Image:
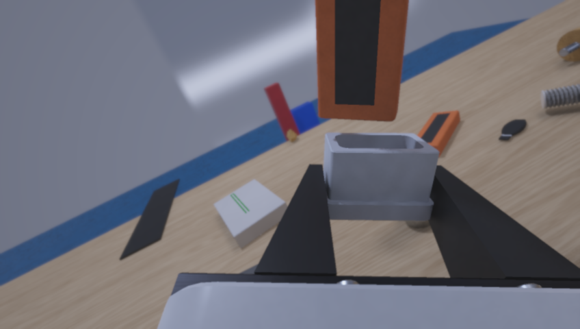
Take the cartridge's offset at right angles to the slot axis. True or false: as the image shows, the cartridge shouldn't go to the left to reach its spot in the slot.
True

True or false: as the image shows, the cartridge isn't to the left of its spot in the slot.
False

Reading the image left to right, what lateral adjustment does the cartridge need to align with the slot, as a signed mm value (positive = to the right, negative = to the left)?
+7 mm

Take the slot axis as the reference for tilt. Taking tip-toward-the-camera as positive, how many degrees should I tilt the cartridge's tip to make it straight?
4.5 degrees

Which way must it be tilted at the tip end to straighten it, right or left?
left
